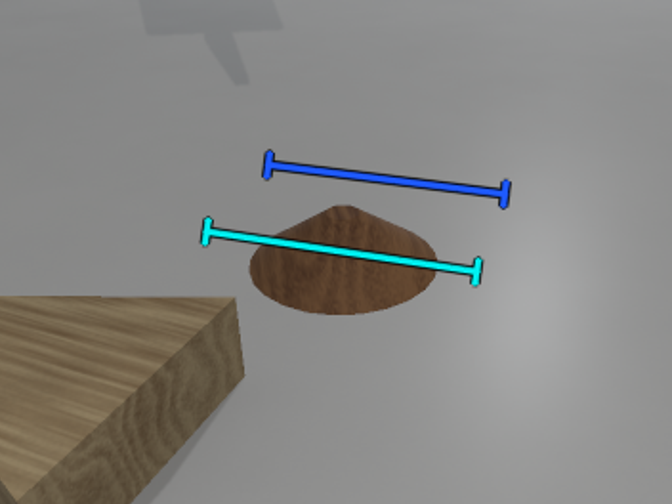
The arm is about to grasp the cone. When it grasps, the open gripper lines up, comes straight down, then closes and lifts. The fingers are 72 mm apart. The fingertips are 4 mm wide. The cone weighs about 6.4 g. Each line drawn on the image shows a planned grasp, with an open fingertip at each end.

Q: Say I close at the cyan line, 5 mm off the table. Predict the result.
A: It slips out of the fingers as they lift.
